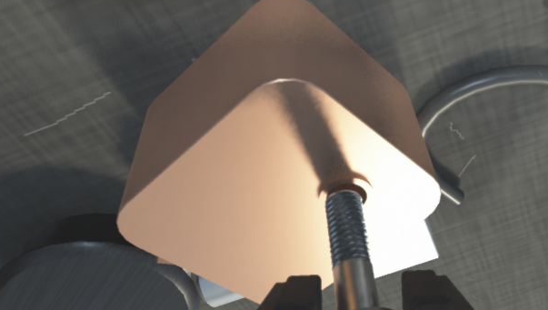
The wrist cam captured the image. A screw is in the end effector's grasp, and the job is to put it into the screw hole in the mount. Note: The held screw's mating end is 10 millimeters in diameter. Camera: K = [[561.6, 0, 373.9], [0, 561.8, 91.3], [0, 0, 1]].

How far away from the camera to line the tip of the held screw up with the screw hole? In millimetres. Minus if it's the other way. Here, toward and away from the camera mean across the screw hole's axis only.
2.4

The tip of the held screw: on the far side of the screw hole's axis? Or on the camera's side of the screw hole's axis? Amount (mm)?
Camera's side, 2.4 mm

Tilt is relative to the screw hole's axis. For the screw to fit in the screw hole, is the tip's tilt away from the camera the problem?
No

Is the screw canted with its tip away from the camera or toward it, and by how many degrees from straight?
Tip toward the camera, 8°

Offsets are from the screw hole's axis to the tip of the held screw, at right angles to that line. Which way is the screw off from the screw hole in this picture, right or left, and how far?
Left, 1.1 mm

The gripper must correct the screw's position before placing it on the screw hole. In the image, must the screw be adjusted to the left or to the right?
To the right

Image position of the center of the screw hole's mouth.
(346, 198)

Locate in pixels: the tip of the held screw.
(342, 200)

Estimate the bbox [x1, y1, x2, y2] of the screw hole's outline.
[325, 183, 367, 213]

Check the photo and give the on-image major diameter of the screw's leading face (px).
37 px

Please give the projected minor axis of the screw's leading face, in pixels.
21 px

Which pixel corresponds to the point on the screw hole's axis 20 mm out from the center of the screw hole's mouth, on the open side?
(355, 259)

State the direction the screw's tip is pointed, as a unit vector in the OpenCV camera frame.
[-0.16, -0.68, 0.71]

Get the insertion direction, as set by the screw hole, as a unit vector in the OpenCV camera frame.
[-0.15, -0.58, 0.80]

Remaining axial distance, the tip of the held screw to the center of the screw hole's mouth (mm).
2.8 mm

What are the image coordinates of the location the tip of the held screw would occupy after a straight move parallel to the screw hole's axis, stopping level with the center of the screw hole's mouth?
(341, 192)
